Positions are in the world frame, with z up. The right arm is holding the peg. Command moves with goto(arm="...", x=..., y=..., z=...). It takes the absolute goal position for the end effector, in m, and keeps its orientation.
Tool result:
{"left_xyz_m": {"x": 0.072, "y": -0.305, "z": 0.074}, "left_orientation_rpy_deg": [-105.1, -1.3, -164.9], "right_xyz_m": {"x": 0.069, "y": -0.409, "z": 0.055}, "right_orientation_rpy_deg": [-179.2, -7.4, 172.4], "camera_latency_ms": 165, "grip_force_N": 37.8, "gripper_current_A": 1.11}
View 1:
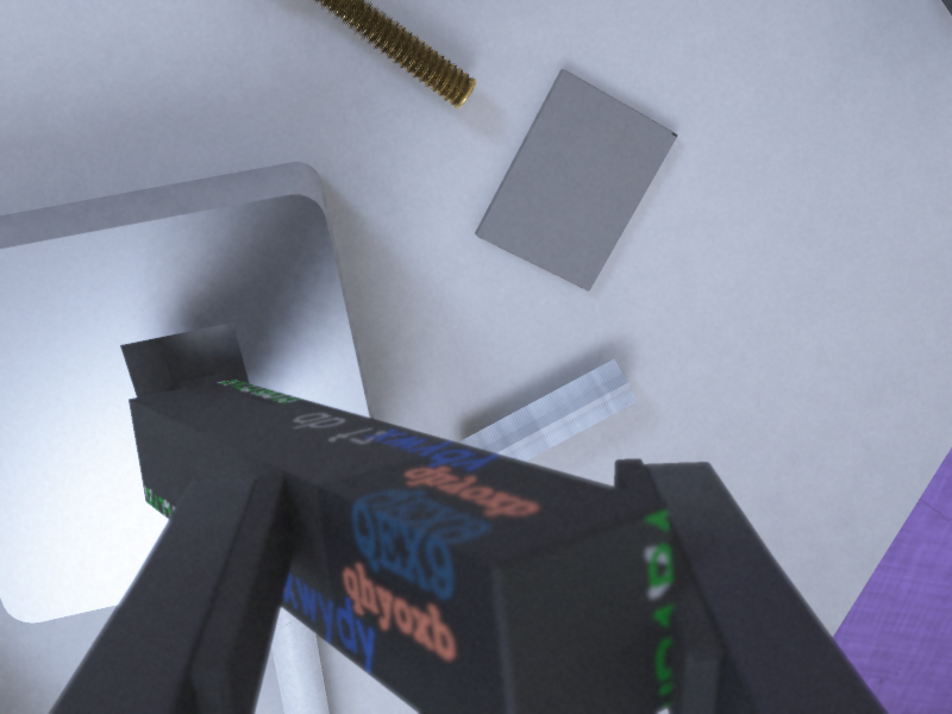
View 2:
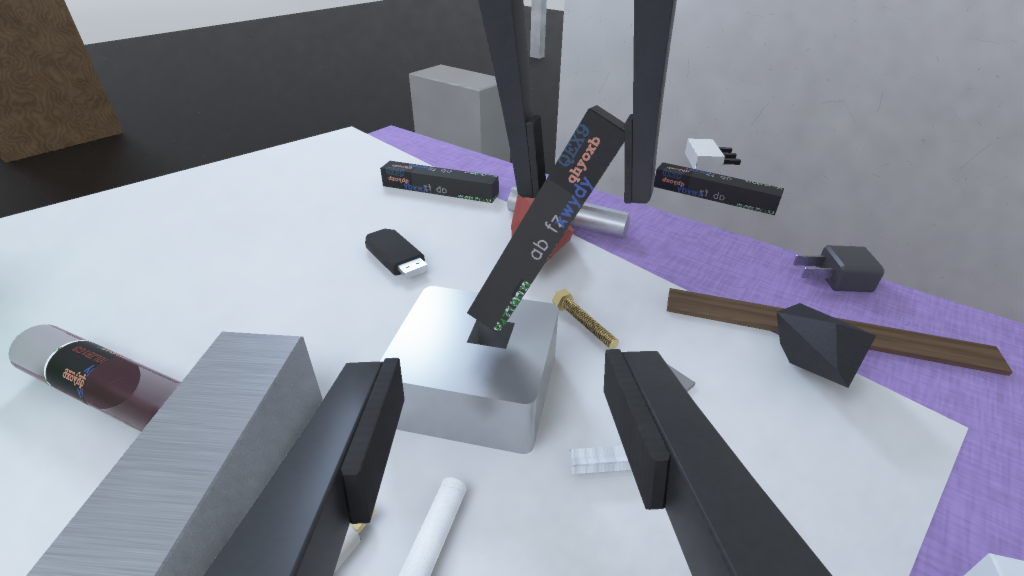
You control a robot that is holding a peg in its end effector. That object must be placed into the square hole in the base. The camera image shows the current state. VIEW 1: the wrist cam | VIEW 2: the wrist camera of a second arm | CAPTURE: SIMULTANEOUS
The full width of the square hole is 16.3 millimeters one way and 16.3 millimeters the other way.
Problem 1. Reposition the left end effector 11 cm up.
goto(arm="left", x=0.072, y=-0.305, z=0.184)
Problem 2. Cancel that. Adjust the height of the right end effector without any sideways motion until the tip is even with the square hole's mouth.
goto(arm="right", x=0.069, y=-0.409, z=0.043)
